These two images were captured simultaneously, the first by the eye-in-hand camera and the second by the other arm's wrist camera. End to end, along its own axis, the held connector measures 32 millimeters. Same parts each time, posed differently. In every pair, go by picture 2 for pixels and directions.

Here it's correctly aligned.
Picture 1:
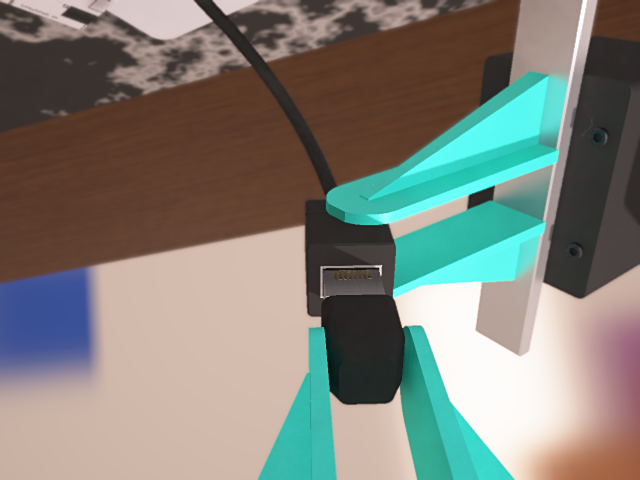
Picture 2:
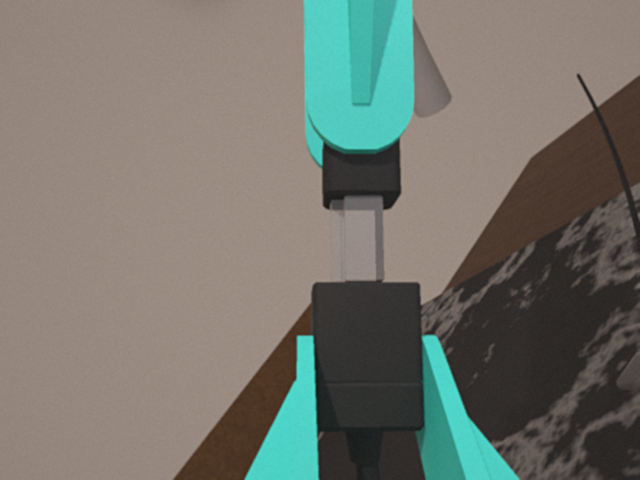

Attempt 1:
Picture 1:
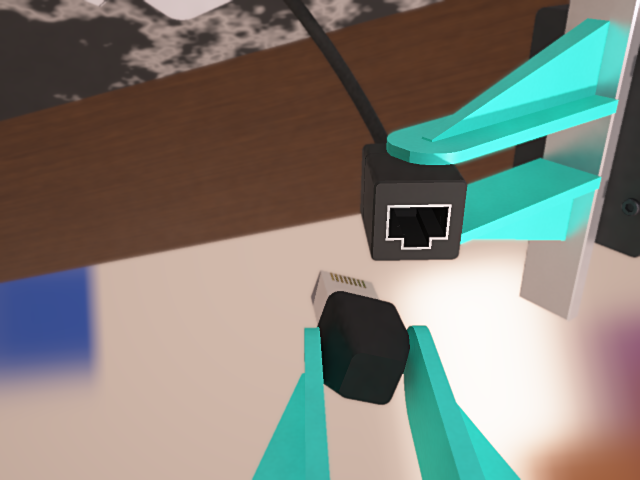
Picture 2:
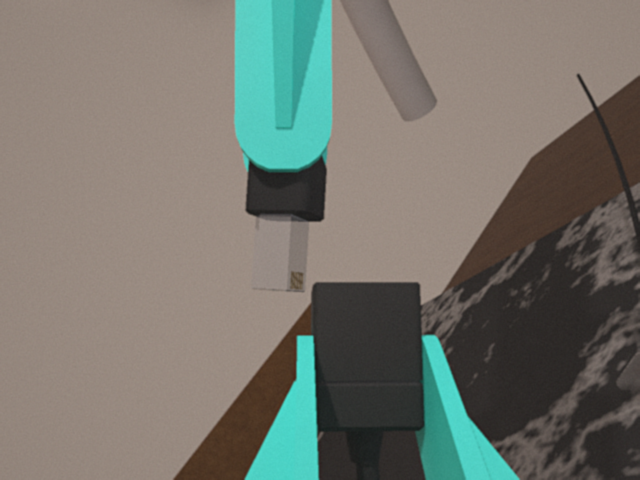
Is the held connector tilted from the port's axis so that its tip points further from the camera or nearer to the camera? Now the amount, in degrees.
5° further

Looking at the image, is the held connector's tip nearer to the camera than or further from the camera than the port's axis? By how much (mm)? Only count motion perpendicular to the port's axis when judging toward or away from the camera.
14.9 mm further

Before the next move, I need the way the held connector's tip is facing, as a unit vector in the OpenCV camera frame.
[-0.06, 1.00, -0.08]

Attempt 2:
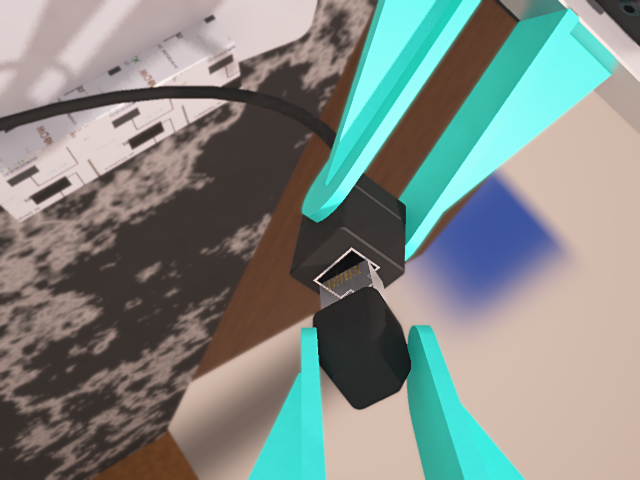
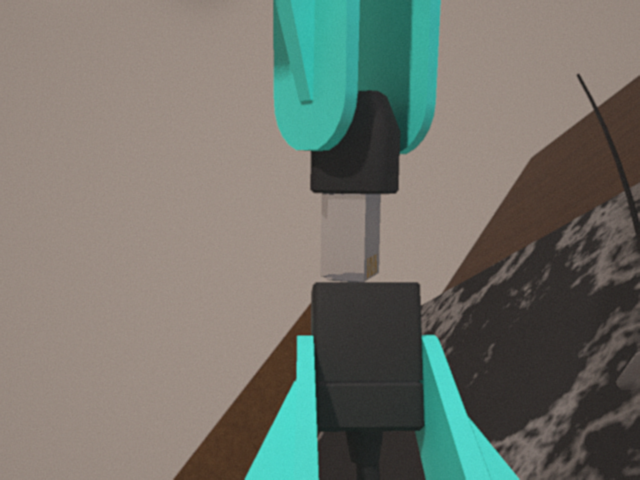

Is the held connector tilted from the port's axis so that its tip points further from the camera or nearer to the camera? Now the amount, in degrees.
15° further

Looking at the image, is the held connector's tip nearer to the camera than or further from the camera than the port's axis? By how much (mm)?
0.2 mm nearer

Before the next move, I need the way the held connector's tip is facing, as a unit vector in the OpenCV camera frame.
[-0.01, 0.99, 0.10]

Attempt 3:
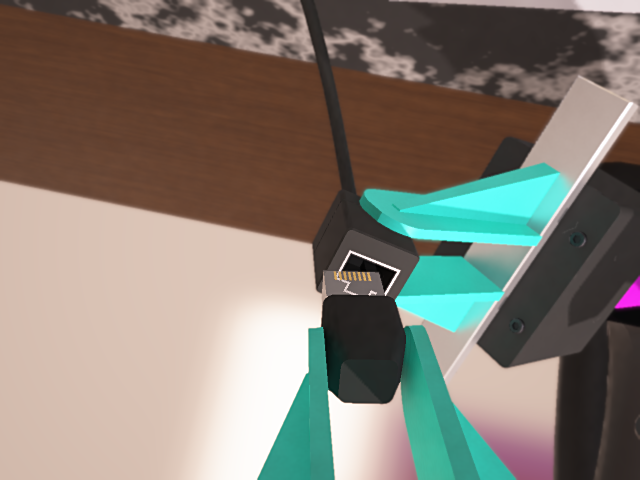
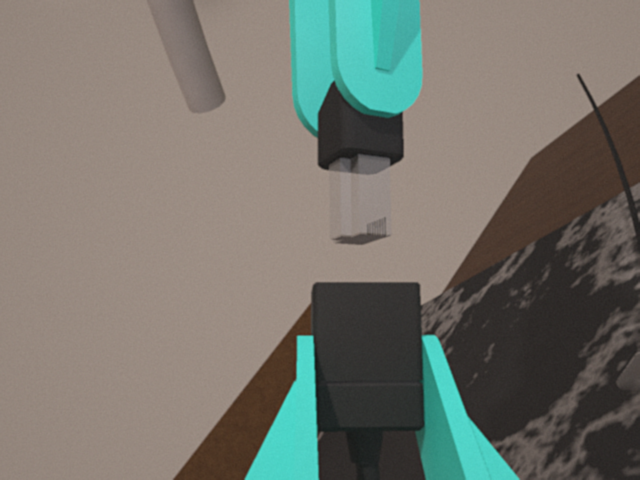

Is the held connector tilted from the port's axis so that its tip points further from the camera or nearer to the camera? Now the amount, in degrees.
0°

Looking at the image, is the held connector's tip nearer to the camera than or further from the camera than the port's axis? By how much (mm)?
5.8 mm further

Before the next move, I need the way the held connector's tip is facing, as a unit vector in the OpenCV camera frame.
[0.01, 0.99, -0.16]

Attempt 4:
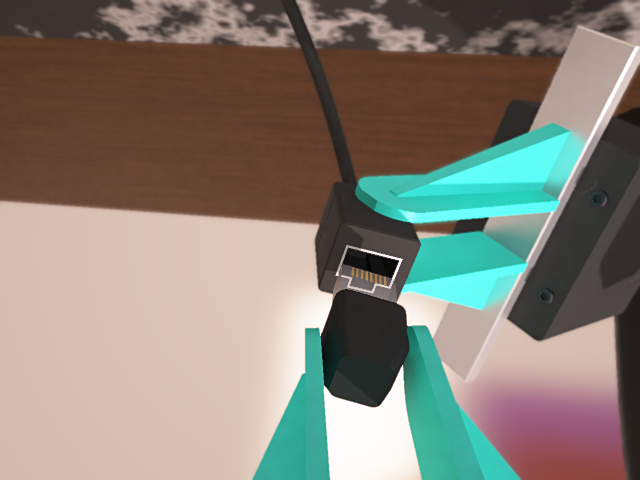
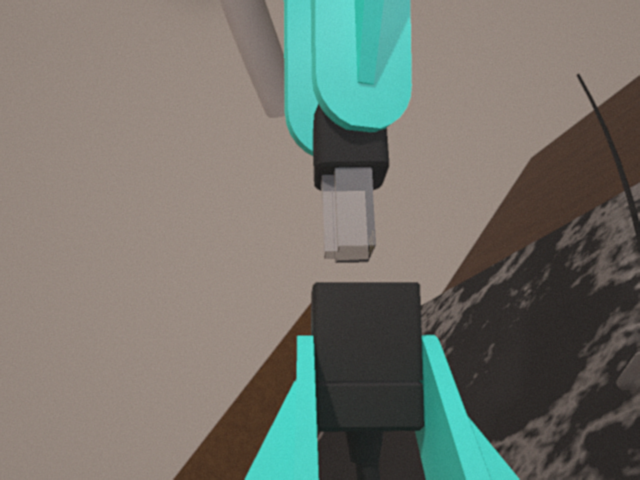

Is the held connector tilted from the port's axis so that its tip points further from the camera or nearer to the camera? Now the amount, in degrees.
6° nearer

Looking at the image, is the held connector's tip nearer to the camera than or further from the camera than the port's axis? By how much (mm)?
1.3 mm further

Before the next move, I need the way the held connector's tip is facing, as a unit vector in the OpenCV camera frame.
[0.03, 0.96, -0.27]

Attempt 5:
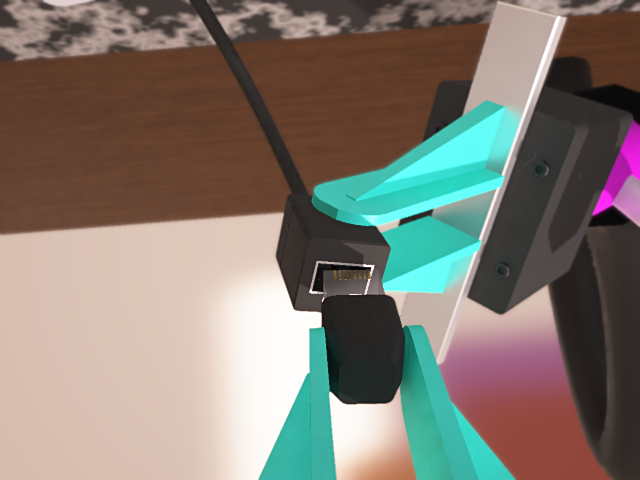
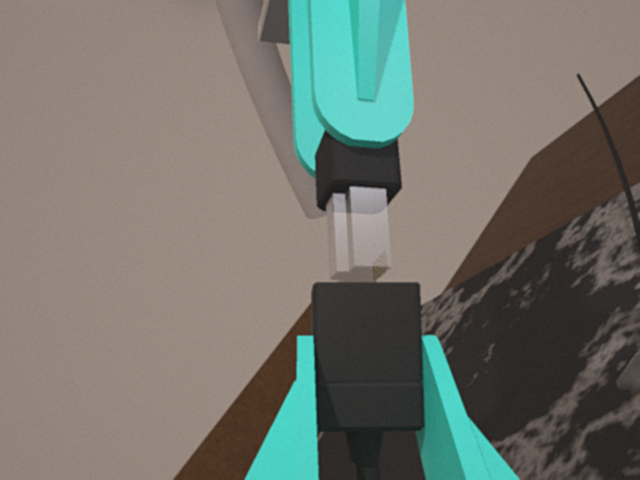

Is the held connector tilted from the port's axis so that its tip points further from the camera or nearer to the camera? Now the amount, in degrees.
10° nearer

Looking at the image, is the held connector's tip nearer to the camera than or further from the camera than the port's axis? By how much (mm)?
1.6 mm nearer

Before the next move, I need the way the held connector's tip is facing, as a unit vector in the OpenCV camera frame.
[0.04, 0.94, -0.34]
